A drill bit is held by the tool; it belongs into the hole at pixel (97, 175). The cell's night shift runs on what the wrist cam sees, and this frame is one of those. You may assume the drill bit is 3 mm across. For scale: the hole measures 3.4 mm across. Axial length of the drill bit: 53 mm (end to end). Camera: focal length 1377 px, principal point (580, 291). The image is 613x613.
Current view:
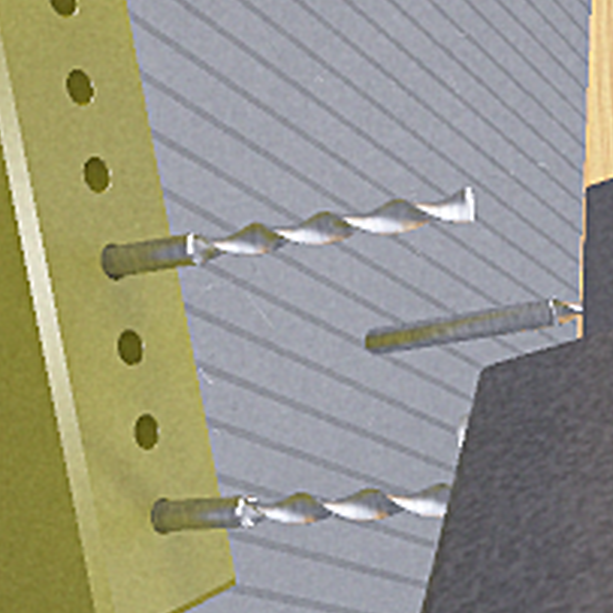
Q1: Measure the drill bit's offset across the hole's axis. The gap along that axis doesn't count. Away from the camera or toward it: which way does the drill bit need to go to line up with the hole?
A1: toward

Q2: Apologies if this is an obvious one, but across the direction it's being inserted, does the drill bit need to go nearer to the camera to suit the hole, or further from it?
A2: nearer

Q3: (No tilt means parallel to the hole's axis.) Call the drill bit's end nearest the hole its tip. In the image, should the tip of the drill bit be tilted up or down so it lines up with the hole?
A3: up

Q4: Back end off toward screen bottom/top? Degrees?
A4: Toward screen top, 2°

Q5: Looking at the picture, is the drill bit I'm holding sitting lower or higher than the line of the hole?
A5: lower

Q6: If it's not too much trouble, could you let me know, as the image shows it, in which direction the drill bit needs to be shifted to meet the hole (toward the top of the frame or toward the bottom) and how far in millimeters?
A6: Toward the top of the frame, 21.3 mm
